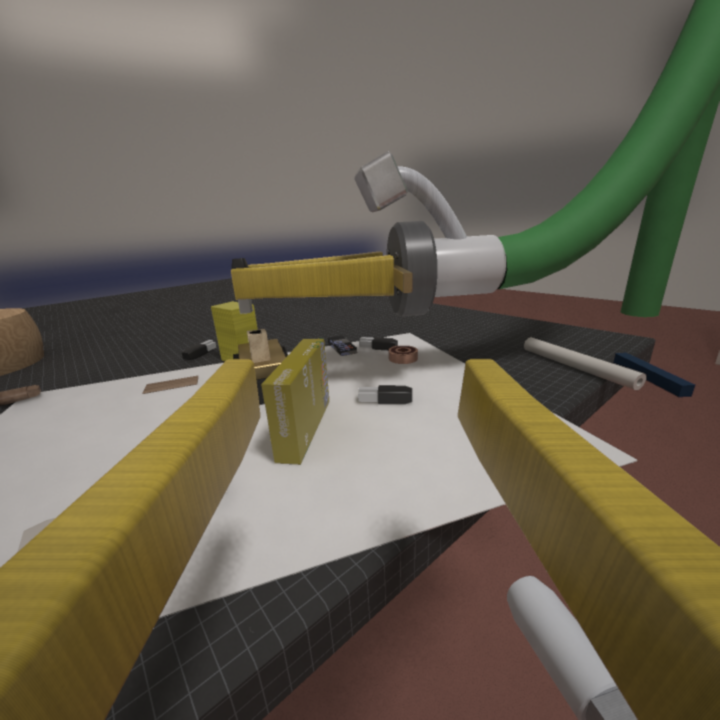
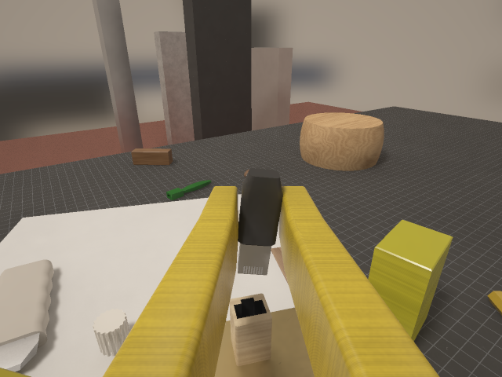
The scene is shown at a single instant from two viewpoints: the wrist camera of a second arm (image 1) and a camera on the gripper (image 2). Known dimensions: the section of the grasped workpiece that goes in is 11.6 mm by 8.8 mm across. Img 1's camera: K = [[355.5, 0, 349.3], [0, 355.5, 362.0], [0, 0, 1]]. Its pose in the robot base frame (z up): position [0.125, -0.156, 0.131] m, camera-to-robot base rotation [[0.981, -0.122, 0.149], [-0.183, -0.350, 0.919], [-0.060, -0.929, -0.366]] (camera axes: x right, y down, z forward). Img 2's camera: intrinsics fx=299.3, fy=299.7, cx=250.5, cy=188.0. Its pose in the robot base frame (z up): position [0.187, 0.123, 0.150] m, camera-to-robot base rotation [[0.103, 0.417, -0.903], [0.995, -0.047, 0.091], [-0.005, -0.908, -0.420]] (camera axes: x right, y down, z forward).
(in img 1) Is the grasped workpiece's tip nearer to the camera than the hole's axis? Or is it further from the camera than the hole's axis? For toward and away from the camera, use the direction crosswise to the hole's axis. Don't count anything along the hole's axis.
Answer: further
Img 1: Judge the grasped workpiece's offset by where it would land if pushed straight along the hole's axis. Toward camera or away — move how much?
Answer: 2 mm toward the camera.
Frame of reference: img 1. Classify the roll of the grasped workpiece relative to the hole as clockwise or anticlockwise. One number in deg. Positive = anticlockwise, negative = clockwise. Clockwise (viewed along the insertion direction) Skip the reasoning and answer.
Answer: -11.7
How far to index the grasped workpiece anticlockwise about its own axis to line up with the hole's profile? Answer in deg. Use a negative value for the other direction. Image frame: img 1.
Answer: +11.7
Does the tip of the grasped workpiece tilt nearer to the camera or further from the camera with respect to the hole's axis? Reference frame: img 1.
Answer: nearer
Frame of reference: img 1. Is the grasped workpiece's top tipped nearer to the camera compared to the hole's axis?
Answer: no
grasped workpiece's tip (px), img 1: (247, 312)
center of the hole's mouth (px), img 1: (256, 332)
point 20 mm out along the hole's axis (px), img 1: (252, 307)
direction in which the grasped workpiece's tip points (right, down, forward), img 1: [0.09, 0.96, 0.27]
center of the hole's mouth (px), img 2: (250, 308)
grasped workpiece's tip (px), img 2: (252, 269)
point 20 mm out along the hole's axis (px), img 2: (249, 270)
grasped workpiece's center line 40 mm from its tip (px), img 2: (263, 176)
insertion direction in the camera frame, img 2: [0.00, 0.91, 0.42]
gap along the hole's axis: 17 mm
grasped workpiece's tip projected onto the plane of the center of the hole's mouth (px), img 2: (252, 300)
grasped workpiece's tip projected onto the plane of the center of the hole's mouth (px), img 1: (251, 332)
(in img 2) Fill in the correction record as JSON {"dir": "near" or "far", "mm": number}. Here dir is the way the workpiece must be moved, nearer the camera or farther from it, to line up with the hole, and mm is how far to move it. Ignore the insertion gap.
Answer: {"dir": "near", "mm": 5}
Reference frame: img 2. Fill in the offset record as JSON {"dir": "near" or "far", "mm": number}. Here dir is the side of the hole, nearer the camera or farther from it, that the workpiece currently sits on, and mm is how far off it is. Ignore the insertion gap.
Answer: {"dir": "far", "mm": 5}
